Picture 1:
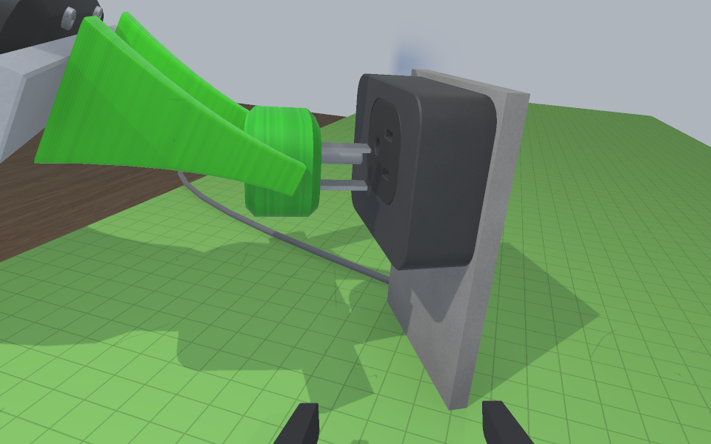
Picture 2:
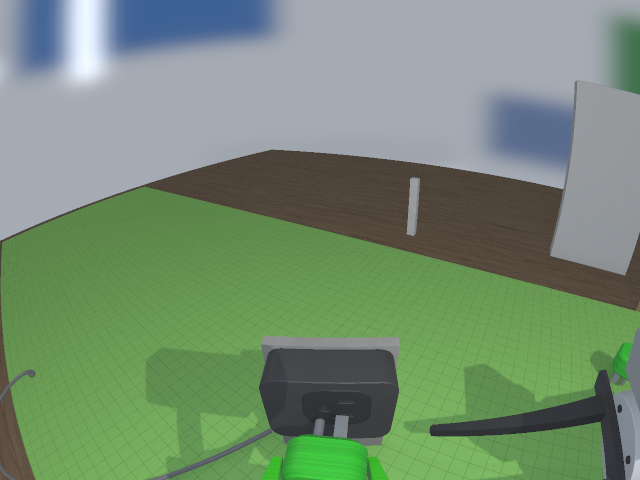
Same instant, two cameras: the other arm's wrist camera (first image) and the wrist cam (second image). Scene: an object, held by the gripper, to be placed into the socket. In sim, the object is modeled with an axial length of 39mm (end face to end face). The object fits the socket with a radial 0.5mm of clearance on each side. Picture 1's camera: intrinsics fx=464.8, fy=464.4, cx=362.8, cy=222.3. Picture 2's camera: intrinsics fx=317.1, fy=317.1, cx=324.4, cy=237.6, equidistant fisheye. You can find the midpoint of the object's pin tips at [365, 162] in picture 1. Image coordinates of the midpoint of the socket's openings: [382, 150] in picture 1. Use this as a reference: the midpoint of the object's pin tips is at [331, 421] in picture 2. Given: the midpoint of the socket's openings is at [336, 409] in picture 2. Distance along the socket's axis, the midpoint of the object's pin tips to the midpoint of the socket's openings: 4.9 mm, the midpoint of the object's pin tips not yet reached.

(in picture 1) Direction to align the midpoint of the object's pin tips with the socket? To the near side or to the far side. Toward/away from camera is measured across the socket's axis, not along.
Near side
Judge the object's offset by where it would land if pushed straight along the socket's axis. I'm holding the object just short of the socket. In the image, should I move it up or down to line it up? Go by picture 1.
up
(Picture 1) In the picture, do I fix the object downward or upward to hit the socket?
Fix it upward in the picture.
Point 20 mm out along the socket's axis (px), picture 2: [335, 442]
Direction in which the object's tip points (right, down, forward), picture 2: [0.12, -0.42, 0.90]
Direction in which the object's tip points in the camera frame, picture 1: [0.98, 0.00, 0.20]
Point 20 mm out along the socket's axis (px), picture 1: [322, 150]
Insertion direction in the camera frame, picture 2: [0.05, -0.42, 0.91]
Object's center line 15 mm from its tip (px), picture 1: [320, 161]
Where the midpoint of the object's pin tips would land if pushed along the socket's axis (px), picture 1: [378, 162]
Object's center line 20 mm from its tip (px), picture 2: [327, 454]
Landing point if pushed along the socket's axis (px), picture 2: [332, 413]
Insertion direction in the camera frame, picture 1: [0.96, -0.03, 0.26]
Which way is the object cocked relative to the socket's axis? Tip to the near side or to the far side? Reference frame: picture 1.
Near side
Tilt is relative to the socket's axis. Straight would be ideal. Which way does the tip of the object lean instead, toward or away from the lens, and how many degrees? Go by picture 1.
Toward the lens, 4°
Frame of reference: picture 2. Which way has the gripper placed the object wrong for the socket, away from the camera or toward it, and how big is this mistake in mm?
Away from the camera, 4.7 mm.
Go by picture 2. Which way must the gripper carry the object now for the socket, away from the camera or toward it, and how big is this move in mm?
Toward the camera, 4.7 mm.
